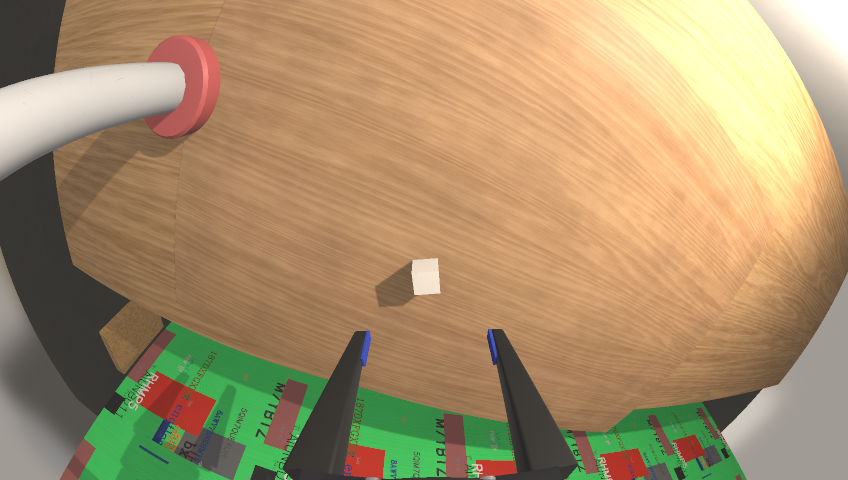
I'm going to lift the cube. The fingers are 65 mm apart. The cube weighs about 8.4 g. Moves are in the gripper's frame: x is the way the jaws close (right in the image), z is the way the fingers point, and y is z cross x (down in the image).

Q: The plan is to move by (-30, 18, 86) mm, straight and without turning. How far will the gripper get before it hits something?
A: About 85 mm

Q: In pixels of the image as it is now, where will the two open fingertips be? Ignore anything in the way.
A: (353, 280) and (431, 279)
